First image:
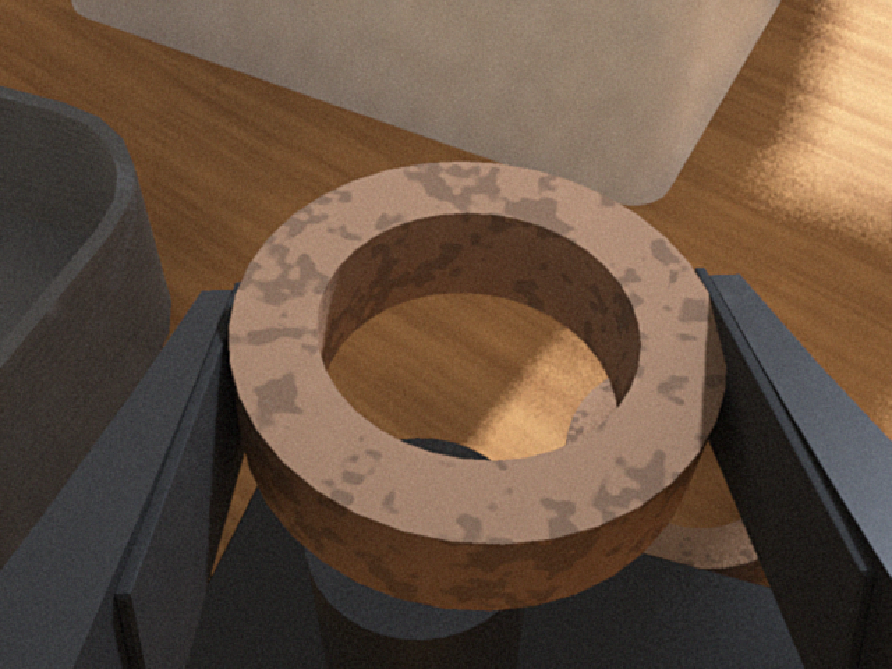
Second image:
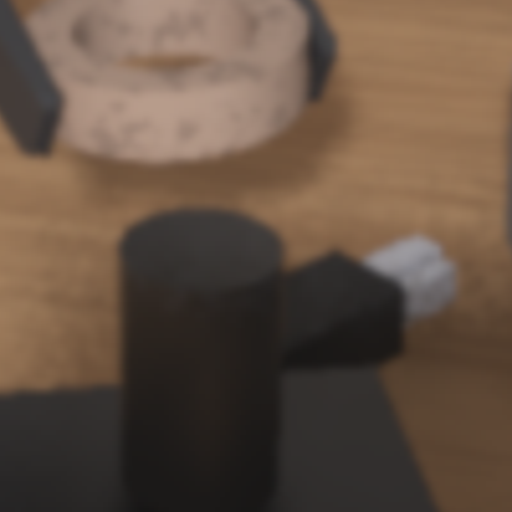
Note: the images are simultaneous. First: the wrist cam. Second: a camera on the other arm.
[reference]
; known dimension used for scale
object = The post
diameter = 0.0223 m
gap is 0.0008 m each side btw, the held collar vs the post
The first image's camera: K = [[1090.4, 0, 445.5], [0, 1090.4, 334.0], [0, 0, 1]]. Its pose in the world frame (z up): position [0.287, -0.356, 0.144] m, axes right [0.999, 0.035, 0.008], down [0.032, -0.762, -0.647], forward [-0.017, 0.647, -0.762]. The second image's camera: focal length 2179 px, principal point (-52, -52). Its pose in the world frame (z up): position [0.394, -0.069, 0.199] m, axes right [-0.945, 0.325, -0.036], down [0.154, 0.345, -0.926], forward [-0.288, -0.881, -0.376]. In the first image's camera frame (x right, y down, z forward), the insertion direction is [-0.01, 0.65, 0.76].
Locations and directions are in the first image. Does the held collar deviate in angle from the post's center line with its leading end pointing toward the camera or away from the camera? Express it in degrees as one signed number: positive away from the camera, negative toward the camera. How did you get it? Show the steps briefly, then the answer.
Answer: If it were straight, the held collar would be seen about 37° from end-on
It's seen about 37° from end-on
Its upper end leans 37 - 37 = 0°
Answer: 0

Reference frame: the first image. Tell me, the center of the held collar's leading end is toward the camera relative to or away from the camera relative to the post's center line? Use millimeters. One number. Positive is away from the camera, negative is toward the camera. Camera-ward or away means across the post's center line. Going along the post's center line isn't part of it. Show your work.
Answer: The first image: leading end at (469, 402), post at (419, 531)
The second image: leading end at (167, 94), post at (201, 247)
Let g be the gap along the axis, d the offset away from the first image's camera, and s the offset to the right in the first image
s ≈ 4.3 mm
In the first image it looks 10.1 mm out along the axis: 0.5 g + 0.86 d - 0.03 s = 10.1
In the second image it looks 19.6 mm out along the axis: 0.87 g - 0.44 d - 0.23 s = 19.6
Solving: g = 22.9 mm, d = -1.4 mm
Answer: -1.4
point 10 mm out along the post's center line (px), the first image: (418, 475)
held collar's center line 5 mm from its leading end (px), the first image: (474, 363)
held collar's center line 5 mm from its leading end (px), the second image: (165, 59)
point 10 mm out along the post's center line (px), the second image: (201, 181)
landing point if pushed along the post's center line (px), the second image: (167, 248)
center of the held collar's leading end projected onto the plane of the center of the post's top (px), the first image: (463, 545)

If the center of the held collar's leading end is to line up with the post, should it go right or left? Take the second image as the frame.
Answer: right
